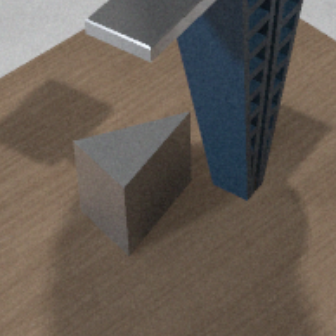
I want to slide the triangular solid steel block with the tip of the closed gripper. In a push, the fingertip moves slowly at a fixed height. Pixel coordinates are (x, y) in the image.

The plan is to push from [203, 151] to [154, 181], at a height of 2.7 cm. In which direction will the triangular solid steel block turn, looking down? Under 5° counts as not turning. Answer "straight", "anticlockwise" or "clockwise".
straight
